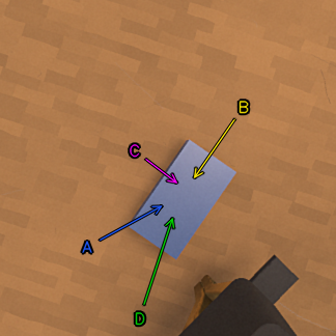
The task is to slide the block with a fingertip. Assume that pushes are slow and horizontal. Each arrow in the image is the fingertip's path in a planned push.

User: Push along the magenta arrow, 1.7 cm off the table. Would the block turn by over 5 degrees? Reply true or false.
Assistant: true
